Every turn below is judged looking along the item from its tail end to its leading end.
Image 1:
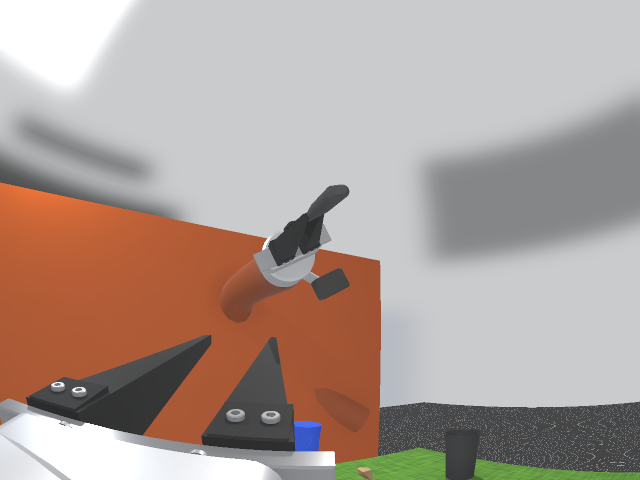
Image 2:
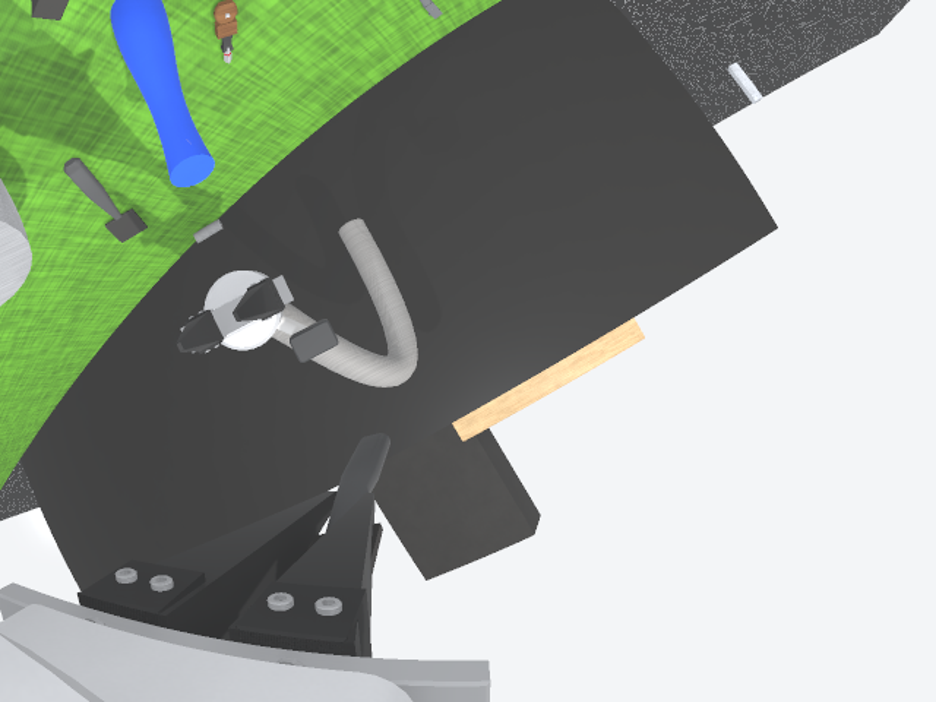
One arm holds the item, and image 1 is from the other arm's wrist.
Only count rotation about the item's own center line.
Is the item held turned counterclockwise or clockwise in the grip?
Counterclockwise
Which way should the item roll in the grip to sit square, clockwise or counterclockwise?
Clockwise
